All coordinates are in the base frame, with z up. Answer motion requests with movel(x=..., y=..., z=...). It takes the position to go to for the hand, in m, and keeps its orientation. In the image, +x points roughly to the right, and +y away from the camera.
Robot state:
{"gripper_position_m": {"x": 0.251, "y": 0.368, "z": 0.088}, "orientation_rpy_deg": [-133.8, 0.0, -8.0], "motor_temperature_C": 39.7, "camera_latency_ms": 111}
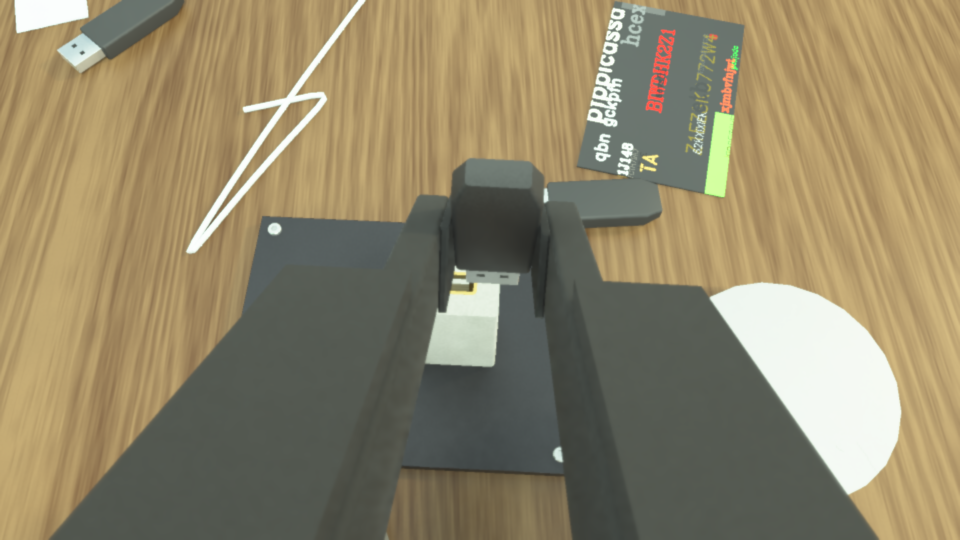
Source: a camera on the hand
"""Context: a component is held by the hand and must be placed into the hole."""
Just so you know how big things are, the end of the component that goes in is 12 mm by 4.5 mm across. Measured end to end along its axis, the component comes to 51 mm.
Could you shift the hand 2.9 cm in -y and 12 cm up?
movel(x=0.251, y=0.339, z=0.208)

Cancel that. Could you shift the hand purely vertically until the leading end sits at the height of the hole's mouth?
movel(x=0.251, y=0.368, z=0.062)

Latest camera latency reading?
111 ms
